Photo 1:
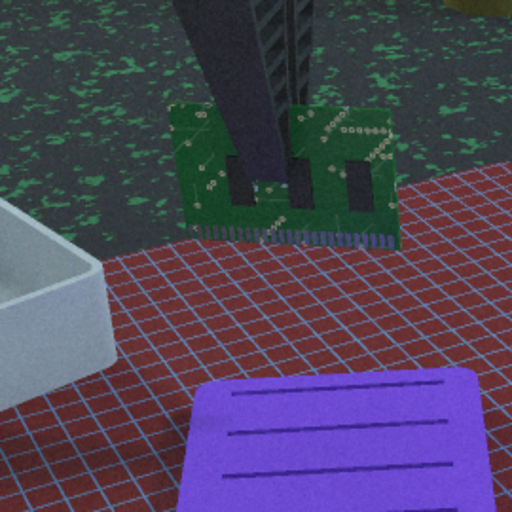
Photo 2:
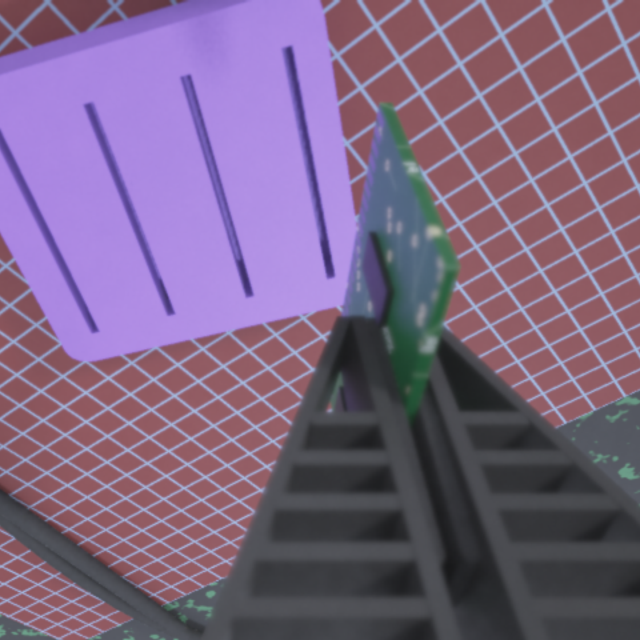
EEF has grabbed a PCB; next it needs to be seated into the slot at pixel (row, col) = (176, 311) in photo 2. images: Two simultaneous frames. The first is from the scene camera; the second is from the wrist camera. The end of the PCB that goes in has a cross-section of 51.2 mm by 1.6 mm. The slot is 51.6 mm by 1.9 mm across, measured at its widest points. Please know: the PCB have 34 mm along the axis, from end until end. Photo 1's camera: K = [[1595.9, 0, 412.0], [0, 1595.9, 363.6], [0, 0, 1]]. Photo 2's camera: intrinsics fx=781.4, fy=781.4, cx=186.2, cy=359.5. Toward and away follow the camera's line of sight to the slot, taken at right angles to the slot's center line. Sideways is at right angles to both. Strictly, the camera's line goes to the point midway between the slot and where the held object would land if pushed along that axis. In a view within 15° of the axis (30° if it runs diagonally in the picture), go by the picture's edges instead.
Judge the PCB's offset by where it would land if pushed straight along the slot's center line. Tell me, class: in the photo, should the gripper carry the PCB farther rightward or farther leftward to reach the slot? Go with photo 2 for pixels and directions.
It should carry it farther leftward.
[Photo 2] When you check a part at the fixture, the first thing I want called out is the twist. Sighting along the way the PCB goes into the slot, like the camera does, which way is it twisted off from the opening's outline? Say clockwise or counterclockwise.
clockwise
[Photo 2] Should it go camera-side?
No.
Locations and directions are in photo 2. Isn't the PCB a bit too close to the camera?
Yes
